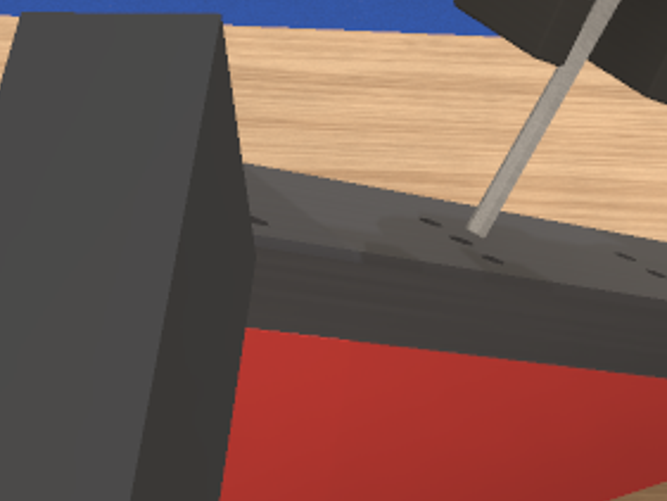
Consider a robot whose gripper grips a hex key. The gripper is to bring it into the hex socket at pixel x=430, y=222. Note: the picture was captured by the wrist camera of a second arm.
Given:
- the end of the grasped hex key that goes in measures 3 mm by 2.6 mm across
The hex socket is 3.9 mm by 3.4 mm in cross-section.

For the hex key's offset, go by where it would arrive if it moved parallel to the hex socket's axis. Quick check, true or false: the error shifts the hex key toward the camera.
True

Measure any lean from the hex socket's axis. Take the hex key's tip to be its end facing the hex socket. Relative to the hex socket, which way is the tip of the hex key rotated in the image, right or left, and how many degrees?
Left, 11 degrees

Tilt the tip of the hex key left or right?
Right

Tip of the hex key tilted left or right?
Left

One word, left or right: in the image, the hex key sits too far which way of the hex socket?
right

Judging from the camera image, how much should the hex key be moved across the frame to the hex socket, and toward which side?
6 mm toward the left

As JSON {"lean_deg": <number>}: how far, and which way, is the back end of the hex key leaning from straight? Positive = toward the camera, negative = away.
{"lean_deg": -10}

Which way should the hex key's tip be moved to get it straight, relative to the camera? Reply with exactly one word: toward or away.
away
